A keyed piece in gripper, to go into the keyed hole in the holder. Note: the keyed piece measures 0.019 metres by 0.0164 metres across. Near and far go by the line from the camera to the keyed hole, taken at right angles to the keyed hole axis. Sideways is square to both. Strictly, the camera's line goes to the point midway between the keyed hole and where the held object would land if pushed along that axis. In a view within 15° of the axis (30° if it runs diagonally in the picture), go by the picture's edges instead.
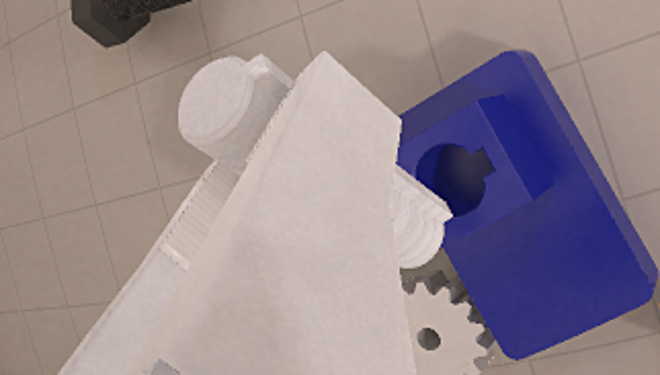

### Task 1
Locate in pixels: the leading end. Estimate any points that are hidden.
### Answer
(414, 236)
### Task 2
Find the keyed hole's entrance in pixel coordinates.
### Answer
(448, 181)
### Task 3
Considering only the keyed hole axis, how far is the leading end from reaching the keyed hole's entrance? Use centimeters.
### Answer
1.24 cm
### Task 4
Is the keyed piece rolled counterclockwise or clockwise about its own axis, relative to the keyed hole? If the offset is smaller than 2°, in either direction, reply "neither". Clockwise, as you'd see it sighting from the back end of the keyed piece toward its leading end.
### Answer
Counterclockwise
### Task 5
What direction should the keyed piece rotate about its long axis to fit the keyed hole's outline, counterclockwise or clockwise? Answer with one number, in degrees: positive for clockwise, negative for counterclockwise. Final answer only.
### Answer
11
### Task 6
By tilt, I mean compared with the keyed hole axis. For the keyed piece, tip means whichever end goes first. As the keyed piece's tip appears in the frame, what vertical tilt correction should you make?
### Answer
Tip tilted up
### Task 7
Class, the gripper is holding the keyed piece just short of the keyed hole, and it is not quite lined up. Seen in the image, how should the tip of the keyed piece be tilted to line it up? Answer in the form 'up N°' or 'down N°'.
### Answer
up 30°
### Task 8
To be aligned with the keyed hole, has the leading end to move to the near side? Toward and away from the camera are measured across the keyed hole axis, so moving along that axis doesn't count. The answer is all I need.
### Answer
Yes
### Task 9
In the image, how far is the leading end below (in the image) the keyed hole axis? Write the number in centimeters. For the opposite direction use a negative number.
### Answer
0.82
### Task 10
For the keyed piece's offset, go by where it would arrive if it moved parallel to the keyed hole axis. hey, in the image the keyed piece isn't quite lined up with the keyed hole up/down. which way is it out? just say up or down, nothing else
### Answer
down
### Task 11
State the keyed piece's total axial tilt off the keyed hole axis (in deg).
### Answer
31
